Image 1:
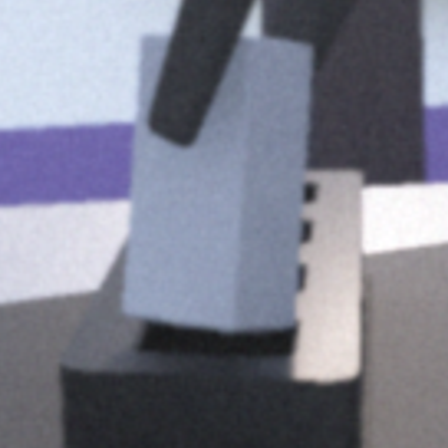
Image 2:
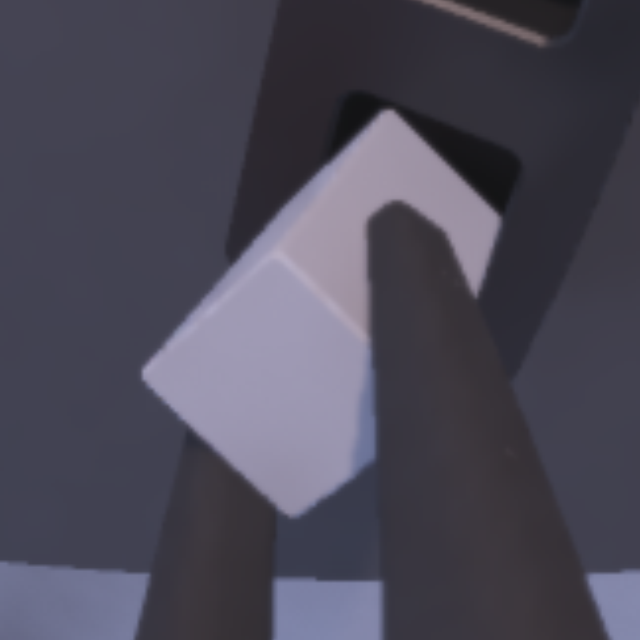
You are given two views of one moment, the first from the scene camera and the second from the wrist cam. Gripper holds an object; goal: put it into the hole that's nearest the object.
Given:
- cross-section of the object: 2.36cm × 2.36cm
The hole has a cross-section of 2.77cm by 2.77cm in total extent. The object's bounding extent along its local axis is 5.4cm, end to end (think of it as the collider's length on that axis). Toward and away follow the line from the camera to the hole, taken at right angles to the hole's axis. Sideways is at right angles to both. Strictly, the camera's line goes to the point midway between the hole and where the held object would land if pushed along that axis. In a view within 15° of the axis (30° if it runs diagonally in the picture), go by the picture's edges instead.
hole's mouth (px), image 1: [217, 333]
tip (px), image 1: [208, 322]
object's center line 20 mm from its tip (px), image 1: [215, 217]
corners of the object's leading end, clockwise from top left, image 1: [124, 316], [187, 314], [293, 329], [231, 331]
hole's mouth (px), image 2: [408, 201]
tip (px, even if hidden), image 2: [391, 214]
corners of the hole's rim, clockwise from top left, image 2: [344, 88], [524, 160], [467, 306], [304, 237]
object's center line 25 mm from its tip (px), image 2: [350, 283]
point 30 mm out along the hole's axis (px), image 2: [333, 312]
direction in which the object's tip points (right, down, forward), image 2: [0.27, -0.24, 0.93]
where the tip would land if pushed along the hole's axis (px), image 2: [397, 206]
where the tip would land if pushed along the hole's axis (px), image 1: [209, 335]
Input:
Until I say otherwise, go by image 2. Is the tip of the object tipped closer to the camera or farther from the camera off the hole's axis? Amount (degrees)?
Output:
11 degrees farther
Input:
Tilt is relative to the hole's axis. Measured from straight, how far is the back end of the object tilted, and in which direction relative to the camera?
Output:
11°, toward the camera
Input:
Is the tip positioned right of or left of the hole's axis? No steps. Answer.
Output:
left
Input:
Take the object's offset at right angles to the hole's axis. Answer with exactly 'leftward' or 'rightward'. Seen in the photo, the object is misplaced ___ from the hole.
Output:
leftward
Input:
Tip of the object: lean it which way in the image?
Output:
Right
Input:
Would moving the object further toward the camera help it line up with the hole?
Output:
Yes
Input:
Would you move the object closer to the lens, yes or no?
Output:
Yes
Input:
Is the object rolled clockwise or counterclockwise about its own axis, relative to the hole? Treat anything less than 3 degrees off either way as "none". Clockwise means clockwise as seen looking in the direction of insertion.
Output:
clockwise
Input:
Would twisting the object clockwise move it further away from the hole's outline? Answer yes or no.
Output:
Yes
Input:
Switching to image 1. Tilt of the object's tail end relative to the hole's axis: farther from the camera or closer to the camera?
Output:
farther
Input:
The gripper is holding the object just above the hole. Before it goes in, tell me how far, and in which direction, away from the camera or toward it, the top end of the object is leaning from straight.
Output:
10 degrees, away from the camera
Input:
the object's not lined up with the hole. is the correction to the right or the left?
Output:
to the right
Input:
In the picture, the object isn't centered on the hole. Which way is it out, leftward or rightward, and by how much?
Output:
Leftward, 1.5 mm
